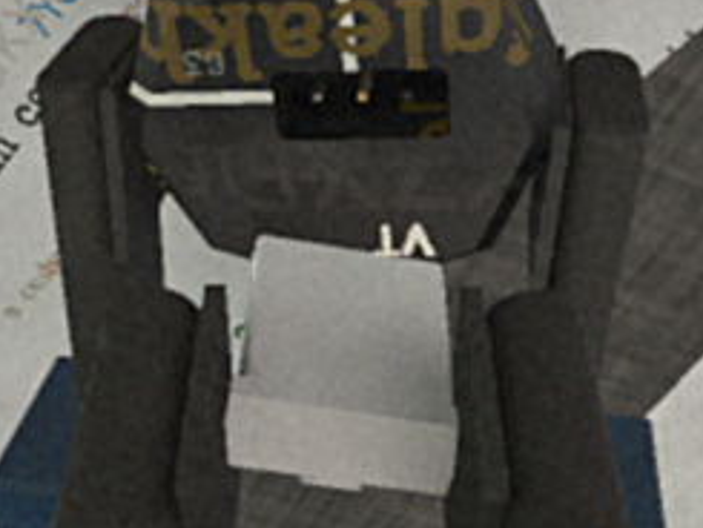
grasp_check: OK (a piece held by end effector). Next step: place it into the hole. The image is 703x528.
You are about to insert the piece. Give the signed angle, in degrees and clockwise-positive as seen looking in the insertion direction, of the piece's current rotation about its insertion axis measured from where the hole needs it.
+17°

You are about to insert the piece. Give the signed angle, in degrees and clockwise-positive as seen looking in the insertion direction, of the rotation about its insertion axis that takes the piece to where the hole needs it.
-17°

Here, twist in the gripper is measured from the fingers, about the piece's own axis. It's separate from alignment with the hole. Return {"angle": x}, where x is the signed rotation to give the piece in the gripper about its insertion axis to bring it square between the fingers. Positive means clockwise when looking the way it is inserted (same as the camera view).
{"angle": -11}

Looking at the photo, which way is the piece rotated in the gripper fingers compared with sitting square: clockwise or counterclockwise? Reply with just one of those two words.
clockwise

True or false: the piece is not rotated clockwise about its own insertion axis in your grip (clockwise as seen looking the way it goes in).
False

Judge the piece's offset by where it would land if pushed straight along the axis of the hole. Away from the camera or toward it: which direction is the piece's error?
Away from the camera.

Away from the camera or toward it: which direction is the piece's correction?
Toward the camera.

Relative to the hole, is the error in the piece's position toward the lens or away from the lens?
Away from the lens

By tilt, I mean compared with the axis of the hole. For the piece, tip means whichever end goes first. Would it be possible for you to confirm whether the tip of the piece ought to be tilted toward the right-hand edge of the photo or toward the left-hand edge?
It ought to be tilted toward the right-hand edge.

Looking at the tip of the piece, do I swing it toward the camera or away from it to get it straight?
Toward

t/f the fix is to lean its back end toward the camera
false

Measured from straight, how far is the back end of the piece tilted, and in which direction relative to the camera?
4°, toward the camera

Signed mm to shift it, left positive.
1.3 mm

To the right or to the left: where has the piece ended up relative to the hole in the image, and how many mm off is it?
To the right, 1.3 mm
